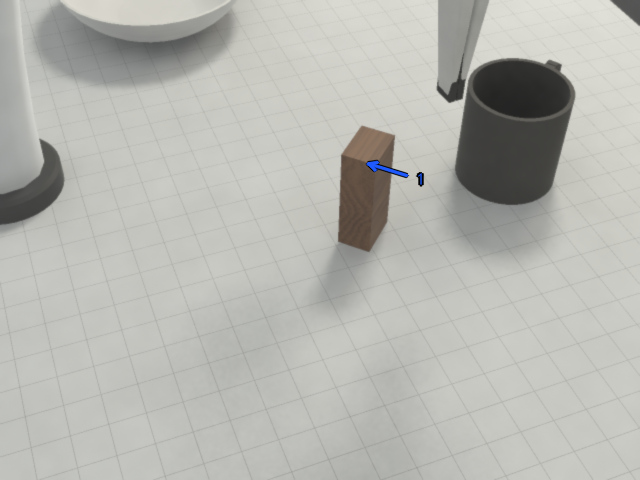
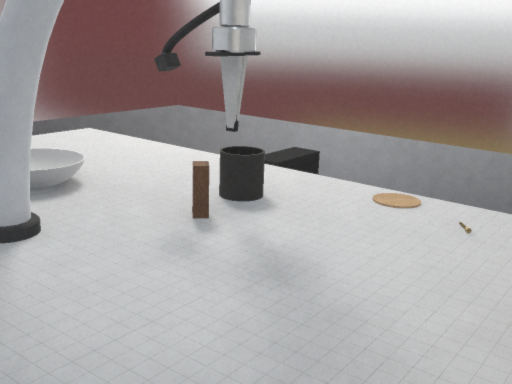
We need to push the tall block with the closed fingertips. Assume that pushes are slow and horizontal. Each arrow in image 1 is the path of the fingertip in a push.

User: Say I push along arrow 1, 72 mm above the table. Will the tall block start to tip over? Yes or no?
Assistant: Yes
